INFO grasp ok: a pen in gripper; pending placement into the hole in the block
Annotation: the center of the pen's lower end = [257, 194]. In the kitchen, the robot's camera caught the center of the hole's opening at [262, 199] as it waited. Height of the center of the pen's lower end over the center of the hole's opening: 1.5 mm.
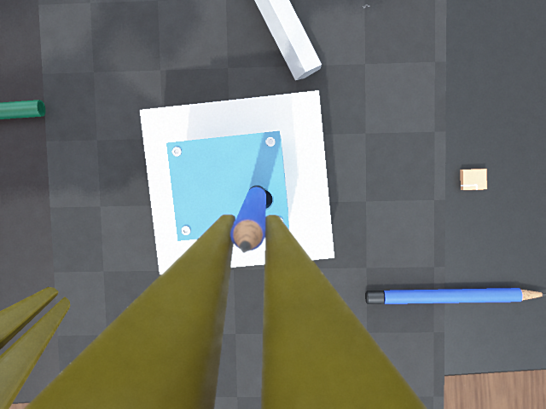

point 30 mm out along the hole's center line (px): [258, 203]
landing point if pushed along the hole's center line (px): [257, 194]
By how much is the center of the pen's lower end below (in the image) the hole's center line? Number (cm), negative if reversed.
-0.30
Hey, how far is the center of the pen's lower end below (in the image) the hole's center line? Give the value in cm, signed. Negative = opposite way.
-0.30
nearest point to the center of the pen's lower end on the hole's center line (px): [262, 199]
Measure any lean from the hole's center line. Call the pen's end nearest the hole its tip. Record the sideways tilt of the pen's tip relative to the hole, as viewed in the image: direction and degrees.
Left, 3°
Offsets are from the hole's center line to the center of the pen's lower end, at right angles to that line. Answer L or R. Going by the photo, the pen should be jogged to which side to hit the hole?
R
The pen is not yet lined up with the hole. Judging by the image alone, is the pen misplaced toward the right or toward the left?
Toward the left
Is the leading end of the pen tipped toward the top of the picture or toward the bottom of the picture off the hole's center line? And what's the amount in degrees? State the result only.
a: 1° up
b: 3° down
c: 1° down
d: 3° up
d
